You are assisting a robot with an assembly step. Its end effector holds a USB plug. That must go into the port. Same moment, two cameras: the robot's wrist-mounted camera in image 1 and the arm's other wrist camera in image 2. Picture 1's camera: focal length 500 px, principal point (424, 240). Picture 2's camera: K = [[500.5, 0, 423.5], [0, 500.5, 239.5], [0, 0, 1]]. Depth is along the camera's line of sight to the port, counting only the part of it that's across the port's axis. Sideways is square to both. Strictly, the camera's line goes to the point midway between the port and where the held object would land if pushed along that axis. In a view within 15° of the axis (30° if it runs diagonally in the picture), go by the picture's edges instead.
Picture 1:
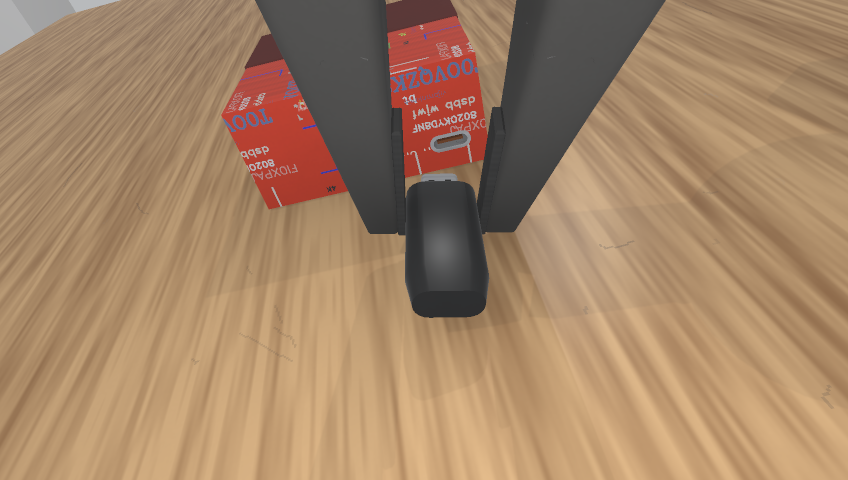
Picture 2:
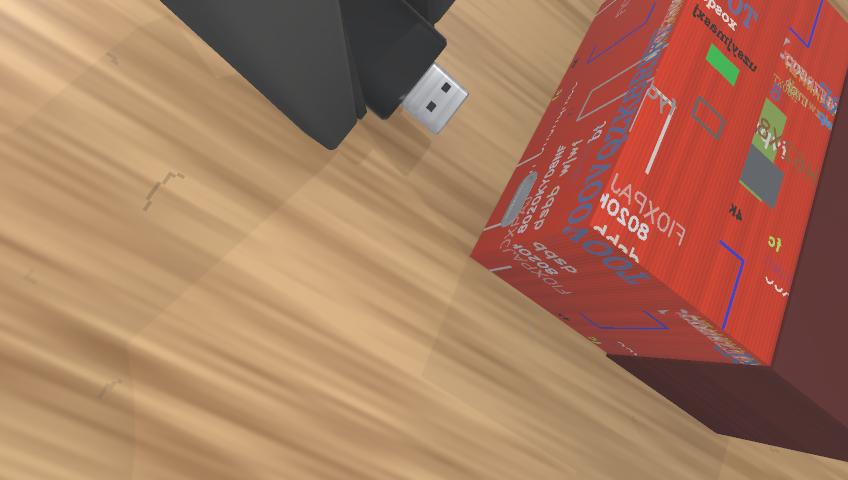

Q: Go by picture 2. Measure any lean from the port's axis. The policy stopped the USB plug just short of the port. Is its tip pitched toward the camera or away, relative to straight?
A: Its tip is pitched toward the camera.
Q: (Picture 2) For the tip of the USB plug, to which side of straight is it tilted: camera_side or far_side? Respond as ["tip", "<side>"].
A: ["tip", "camera_side"]
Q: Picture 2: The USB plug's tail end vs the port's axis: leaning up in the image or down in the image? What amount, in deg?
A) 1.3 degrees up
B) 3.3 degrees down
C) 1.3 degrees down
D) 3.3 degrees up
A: D
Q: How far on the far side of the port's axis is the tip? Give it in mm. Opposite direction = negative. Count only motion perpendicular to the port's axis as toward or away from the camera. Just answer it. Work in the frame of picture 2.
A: 3
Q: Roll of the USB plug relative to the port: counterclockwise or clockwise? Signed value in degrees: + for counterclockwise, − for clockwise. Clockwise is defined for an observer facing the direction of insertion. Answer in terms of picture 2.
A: -12.0
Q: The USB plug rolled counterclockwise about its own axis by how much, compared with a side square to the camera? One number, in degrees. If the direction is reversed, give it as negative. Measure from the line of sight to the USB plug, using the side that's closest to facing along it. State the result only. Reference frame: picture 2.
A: 22.2
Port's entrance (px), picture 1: (450, 141)
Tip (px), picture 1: (439, 177)
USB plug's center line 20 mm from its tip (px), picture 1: (443, 231)
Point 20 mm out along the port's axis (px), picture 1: (462, 183)
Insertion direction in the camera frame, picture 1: [-0.09, -0.62, 0.78]
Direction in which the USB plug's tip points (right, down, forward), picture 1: [-0.02, -0.63, 0.77]
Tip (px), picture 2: (453, 114)
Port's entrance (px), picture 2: (519, 199)
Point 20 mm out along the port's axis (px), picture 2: (414, 118)
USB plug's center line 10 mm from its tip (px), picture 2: (401, 68)
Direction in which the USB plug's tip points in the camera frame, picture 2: [0.76, 0.61, 0.22]
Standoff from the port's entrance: 15 mm
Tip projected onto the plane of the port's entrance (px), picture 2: (530, 175)
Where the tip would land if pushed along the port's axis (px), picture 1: (432, 146)
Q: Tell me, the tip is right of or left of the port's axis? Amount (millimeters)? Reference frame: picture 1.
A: 5 mm left
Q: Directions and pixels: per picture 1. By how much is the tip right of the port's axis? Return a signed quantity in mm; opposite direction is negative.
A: -5
